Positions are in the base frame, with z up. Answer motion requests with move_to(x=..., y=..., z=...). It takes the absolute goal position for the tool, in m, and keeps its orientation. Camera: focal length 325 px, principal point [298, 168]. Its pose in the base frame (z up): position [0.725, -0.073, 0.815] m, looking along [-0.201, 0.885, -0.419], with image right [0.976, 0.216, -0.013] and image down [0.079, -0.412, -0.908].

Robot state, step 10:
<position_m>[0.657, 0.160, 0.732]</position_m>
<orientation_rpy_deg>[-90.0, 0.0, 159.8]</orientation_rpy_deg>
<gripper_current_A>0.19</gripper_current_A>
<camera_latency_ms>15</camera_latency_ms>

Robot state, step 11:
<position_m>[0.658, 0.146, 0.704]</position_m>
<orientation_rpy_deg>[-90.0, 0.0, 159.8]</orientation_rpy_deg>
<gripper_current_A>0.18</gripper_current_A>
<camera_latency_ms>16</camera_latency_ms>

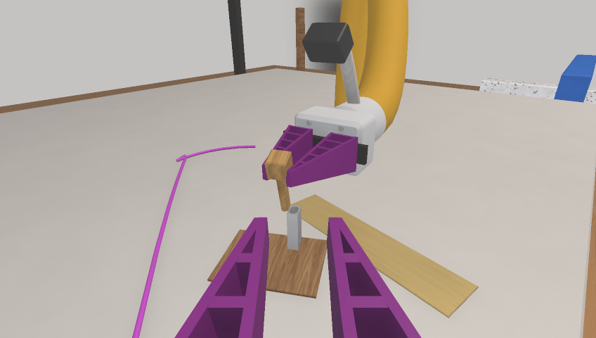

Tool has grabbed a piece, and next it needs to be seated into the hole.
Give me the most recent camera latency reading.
16 ms
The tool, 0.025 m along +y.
move_to(x=0.658, y=0.171, z=0.704)
